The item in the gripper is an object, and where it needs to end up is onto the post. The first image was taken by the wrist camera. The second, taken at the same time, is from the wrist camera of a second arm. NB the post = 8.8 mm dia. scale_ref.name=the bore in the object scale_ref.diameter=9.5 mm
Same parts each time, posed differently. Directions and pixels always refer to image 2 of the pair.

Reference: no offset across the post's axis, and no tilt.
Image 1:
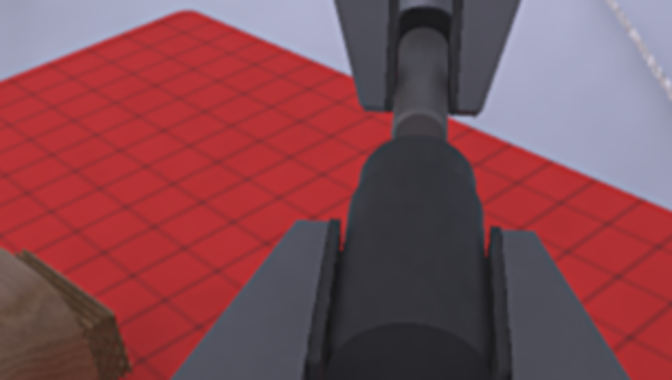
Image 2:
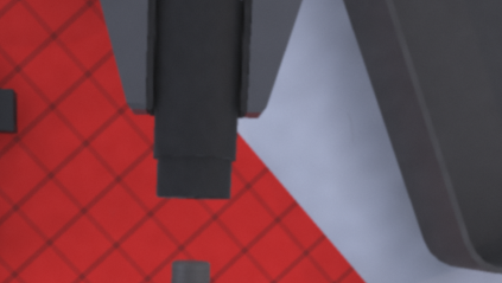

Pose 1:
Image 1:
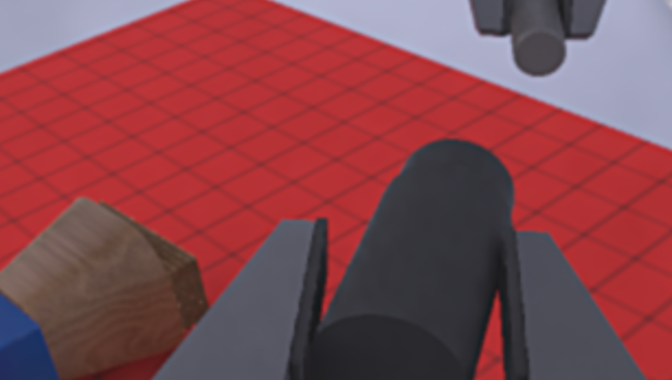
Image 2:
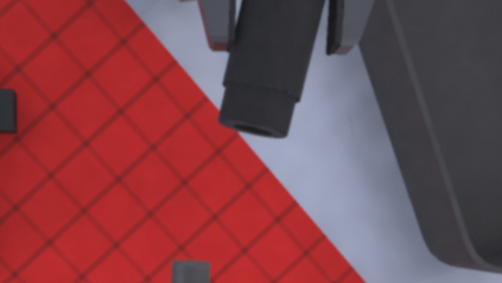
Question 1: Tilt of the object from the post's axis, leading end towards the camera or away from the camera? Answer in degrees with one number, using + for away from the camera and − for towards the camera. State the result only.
0
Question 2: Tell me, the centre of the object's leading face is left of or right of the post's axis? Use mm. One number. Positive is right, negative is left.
12.8
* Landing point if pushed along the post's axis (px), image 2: (246, 260)
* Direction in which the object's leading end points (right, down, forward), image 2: [-0.22, 0.97, 0.13]
